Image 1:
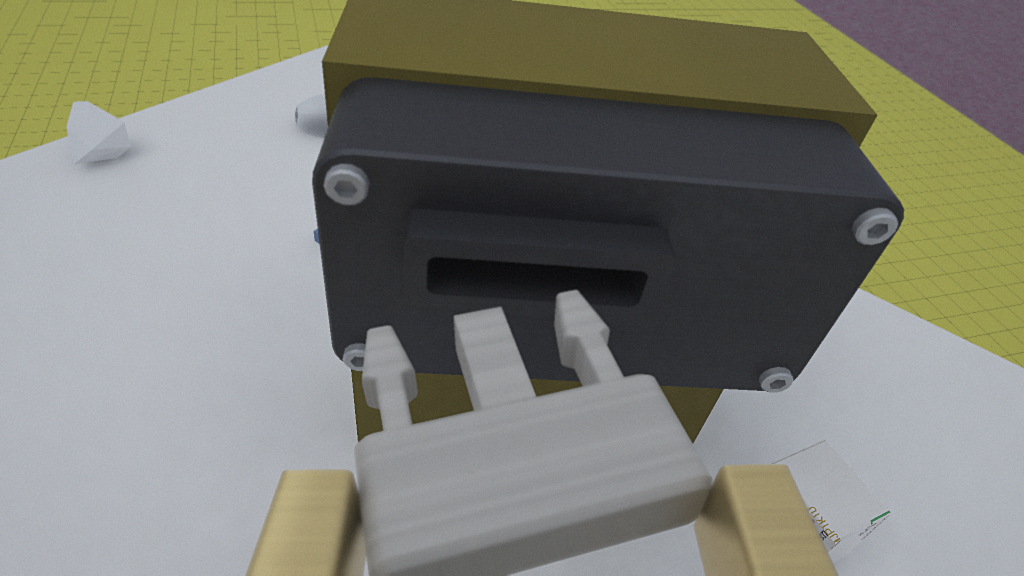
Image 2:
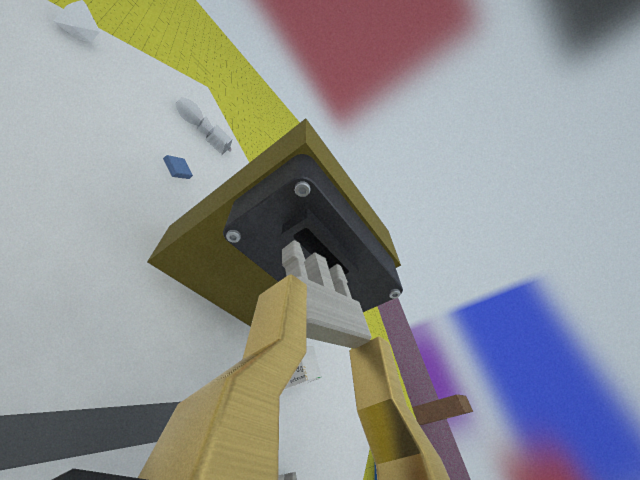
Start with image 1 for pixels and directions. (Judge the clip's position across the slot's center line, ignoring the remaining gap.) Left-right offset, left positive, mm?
9.2 mm
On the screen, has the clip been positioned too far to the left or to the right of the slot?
It has been positioned too far to the left.
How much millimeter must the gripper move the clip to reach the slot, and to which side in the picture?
9.2 mm to the right
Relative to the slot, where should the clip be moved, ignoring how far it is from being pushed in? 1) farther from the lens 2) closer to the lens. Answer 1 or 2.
1
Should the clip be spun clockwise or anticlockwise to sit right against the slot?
clockwise
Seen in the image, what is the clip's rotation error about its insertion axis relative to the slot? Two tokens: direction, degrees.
anticlockwise 6
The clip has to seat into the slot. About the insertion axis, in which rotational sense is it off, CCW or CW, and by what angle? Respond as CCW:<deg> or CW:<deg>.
CCW:6
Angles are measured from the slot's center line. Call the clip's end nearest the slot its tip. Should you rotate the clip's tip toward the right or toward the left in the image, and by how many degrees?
Toward the right, 15°
